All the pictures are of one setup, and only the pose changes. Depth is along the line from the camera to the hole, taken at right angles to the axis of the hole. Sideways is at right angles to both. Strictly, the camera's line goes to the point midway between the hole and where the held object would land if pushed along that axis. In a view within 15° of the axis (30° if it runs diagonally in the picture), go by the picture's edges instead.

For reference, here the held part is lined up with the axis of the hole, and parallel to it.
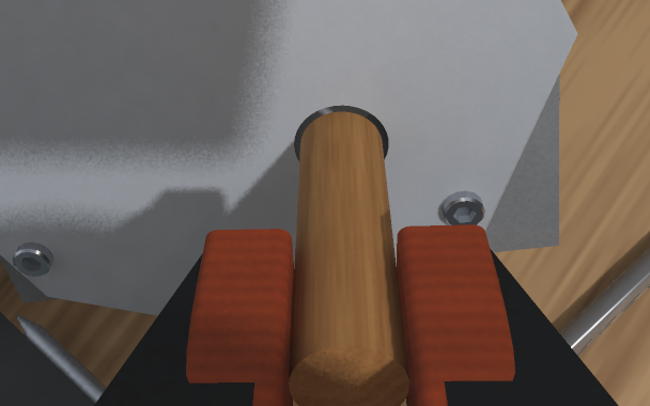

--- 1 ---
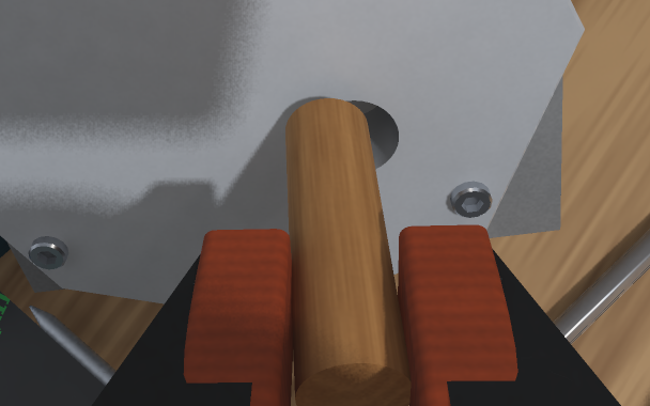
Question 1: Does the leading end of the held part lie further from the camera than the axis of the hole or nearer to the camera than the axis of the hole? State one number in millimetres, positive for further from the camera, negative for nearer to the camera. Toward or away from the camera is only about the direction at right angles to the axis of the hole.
-4

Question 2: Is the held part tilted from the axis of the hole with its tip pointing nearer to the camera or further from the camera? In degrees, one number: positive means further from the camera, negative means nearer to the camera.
-5

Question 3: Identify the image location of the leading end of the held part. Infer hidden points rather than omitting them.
(326, 130)

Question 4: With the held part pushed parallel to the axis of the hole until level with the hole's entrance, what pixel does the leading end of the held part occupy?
(326, 120)

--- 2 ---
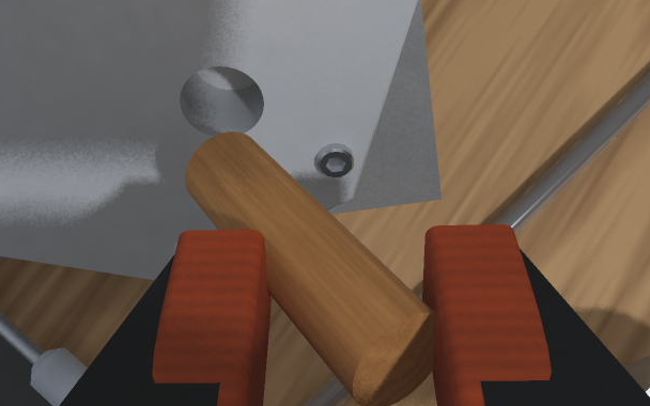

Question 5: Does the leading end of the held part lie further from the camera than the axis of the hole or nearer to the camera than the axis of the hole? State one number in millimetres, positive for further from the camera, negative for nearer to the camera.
0

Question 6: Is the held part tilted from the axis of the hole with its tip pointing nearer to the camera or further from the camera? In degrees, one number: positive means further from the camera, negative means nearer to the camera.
10

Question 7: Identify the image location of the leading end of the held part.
(223, 169)

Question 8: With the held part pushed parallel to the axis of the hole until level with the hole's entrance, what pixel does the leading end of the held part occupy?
(233, 102)

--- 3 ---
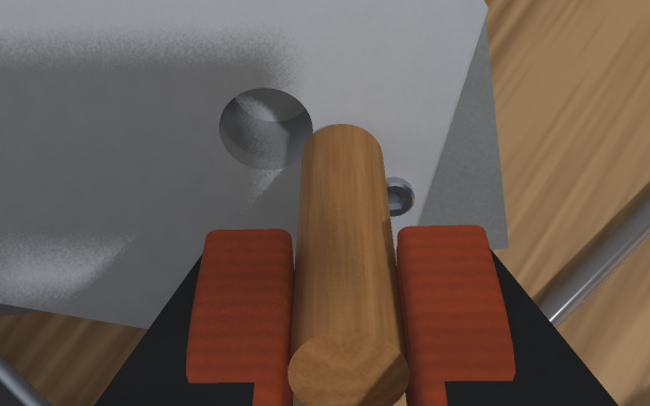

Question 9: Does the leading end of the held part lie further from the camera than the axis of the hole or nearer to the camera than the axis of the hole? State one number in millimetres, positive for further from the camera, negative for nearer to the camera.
4

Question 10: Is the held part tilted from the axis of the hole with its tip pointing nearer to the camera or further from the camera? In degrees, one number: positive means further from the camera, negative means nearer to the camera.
0

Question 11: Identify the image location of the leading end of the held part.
(342, 159)

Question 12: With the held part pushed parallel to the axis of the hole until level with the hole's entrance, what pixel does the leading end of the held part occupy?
(342, 156)

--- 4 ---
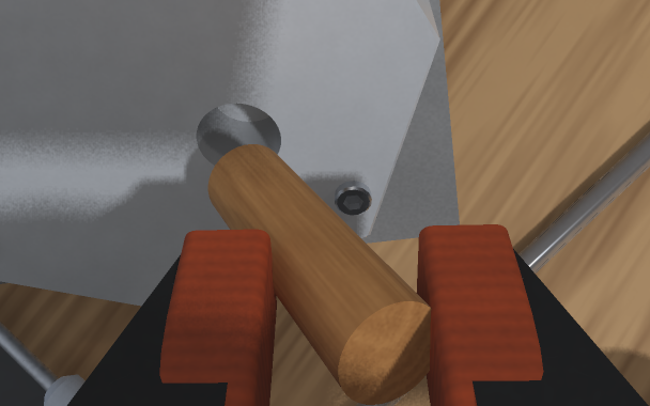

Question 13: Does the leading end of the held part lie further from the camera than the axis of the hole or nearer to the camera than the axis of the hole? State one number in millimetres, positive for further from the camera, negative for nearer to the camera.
-2

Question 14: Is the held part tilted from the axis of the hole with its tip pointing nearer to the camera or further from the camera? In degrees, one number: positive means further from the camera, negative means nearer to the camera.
16

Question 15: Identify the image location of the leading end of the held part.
(247, 181)

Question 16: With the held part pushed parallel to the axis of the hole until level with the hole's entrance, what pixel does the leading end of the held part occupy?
(254, 132)

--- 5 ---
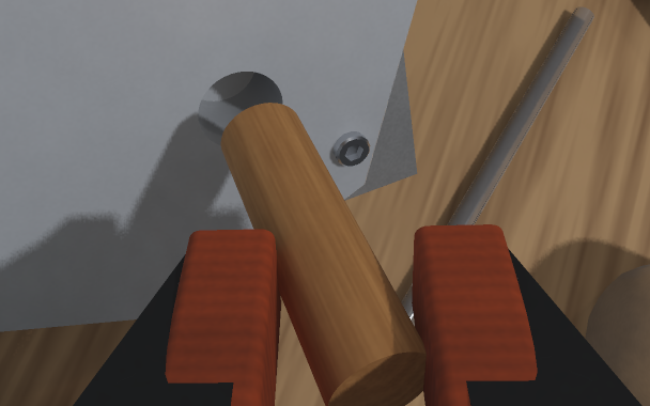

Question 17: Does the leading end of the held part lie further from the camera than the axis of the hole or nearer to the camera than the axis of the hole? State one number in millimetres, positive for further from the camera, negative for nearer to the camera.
-3

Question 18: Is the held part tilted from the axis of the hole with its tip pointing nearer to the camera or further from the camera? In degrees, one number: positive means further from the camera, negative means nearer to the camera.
-8

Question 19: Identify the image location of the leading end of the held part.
(261, 136)

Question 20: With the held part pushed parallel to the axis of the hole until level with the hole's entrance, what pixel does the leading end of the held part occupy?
(239, 95)

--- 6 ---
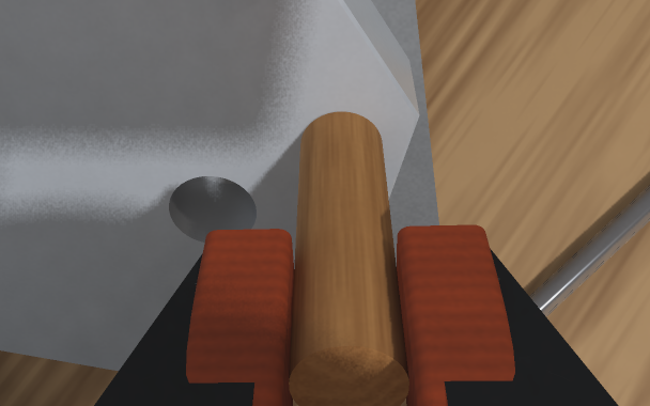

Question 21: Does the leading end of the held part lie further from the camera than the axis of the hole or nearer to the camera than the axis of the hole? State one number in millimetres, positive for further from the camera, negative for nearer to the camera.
-15

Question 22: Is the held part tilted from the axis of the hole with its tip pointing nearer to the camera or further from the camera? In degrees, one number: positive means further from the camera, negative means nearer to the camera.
0

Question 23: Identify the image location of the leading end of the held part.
(341, 145)

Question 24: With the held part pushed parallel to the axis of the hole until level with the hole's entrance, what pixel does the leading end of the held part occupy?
(341, 145)

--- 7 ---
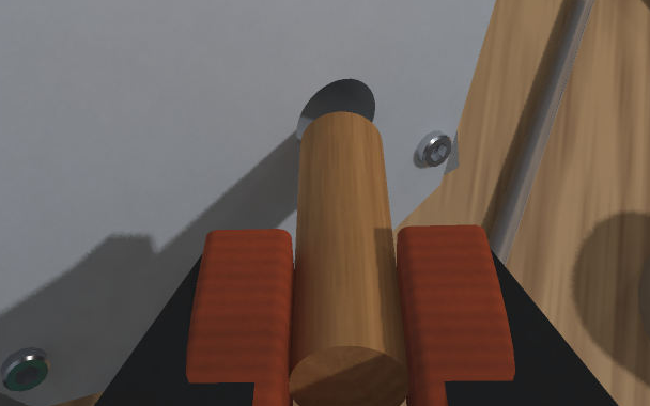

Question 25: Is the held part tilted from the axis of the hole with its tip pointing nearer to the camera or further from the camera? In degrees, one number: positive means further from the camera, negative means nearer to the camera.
20

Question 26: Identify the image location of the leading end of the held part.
(341, 145)

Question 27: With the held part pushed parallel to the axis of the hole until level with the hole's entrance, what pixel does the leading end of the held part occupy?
(329, 135)
